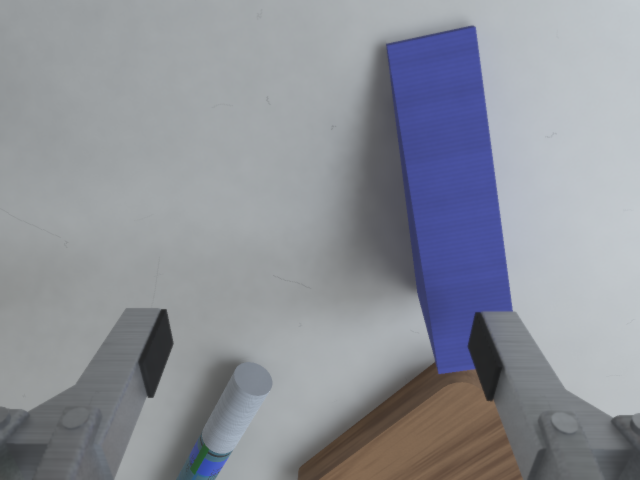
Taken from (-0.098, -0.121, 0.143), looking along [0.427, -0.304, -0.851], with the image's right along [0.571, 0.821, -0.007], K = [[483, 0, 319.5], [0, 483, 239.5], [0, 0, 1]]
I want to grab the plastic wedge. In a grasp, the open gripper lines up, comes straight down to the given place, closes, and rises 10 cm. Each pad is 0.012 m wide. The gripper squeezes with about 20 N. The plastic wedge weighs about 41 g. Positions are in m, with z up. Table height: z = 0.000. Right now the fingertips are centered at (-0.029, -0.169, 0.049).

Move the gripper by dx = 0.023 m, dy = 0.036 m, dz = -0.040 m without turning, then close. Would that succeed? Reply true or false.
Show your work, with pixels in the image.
Open fingertips: (332, 240) and (570, 242)
Their height above the table: 0.009 m
Way in: clear.
The fingers overlap it by 0.023 m from their tips.
Width at the pads: 0.026 m
Once gripped, the pads press on it about 10° from head-on.
Weight: about 41 g
Center of mass: (452, 235), 0.005 m horizontally from the middle of where it's gripped
The pads can hold that.
Answer: true

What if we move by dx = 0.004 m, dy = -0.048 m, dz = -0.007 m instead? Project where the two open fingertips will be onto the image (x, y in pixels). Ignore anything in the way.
(70, 387) and (324, 390)

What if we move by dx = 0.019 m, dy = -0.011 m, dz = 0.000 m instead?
(188, 384) and (463, 387)

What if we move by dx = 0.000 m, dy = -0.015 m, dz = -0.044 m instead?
(173, 258) and (398, 260)

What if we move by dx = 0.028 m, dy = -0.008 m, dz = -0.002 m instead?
(221, 395) and (488, 397)

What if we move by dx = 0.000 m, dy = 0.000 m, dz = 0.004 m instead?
(166, 336) and (474, 339)

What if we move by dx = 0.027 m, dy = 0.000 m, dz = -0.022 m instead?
(248, 331) and (489, 333)
